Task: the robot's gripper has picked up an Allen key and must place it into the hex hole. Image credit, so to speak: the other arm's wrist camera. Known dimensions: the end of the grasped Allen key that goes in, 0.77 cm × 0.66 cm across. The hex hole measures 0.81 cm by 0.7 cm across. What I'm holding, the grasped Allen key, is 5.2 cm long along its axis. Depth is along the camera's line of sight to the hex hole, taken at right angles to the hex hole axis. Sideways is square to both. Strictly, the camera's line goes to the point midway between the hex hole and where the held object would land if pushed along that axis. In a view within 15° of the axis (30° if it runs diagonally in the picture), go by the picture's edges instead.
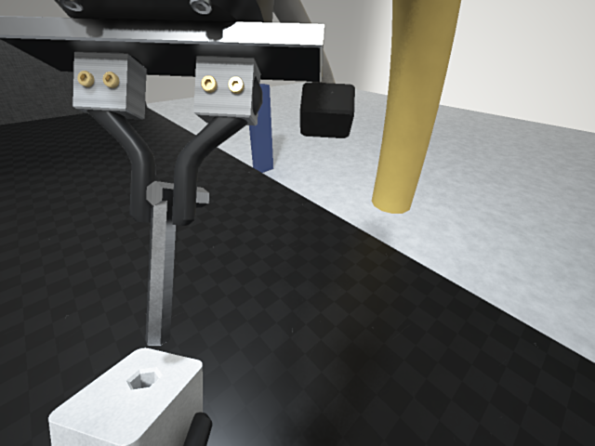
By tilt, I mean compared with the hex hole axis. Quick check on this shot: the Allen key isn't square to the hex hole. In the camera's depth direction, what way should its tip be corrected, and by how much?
Away from the camera, 4°
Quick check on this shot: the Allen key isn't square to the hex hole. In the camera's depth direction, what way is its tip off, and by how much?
Toward the camera, 4°
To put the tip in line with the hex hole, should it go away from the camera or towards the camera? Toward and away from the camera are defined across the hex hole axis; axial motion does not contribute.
towards
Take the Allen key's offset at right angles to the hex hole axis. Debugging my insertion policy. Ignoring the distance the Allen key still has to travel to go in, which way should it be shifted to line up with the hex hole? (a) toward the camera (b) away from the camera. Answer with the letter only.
a
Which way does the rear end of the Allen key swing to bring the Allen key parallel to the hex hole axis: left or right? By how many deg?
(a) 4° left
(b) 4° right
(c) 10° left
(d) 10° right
a
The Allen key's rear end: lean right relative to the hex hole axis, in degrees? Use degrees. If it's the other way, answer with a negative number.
4
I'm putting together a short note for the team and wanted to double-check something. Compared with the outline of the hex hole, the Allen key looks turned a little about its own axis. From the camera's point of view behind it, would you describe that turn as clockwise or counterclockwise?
Clockwise
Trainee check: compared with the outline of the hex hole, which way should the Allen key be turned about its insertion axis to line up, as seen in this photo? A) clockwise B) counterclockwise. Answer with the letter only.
B
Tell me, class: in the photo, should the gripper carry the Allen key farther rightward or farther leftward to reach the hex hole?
It should carry it farther leftward.
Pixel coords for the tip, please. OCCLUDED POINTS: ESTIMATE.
[157, 341]
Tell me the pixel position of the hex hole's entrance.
[144, 377]
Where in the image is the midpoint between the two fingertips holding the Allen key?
[162, 223]
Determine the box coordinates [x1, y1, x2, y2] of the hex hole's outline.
[130, 369, 158, 387]
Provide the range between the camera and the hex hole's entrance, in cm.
10.7 cm
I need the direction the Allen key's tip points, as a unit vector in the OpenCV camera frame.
[-0.08, 1.00, 0.06]
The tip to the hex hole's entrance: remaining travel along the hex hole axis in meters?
0.008 m
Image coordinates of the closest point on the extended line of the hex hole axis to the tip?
[143, 354]
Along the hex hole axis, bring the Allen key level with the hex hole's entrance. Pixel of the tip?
[158, 363]
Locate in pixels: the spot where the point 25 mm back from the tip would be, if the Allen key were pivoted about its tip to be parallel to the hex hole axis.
[155, 268]
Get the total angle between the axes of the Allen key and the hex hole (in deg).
6
